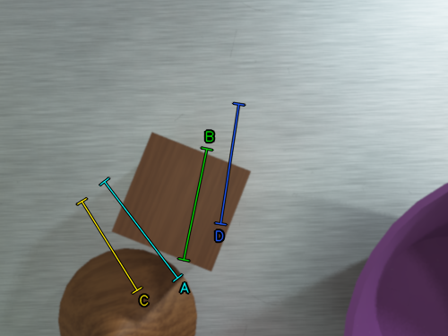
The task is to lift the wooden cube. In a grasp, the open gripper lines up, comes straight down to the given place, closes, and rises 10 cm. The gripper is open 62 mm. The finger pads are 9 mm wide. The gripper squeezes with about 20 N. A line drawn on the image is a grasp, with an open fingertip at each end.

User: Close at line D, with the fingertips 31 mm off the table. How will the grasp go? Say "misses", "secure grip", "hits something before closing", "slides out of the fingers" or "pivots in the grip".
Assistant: hits something before closing
